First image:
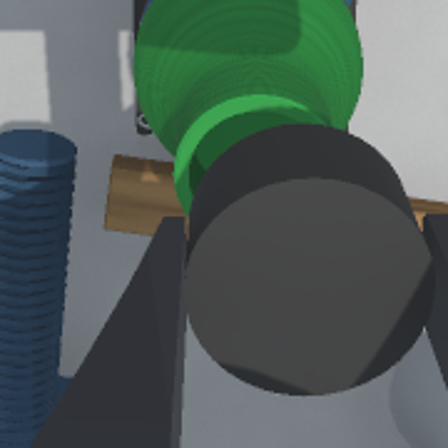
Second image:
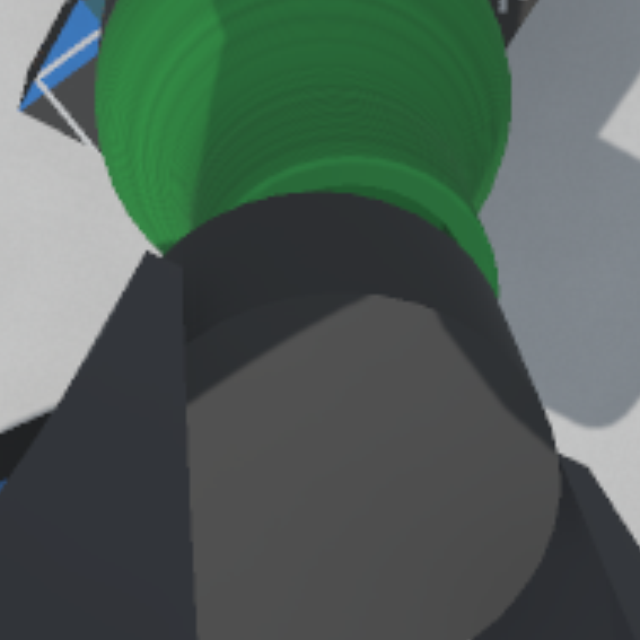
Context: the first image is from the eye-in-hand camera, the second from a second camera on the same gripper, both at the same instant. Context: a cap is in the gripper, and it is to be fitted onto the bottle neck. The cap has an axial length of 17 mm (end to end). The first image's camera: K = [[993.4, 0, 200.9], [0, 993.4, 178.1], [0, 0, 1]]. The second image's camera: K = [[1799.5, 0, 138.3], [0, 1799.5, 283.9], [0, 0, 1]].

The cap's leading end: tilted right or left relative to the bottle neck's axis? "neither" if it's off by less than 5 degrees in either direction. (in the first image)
neither
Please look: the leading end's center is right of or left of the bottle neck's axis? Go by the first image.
right
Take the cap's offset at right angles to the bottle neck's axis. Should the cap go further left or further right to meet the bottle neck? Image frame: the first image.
left
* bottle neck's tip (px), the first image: [258, 176]
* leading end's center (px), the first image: [298, 225]
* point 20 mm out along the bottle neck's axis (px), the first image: [264, 239]
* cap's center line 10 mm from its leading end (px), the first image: [304, 262]
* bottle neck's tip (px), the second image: [346, 302]
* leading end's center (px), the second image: [310, 375]
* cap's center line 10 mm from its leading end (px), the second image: [322, 443]
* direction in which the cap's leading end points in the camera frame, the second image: [0.01, -0.41, 0.91]
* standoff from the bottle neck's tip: 16.8 mm
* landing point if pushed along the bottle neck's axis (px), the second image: [294, 281]
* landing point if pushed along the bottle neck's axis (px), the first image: [289, 173]
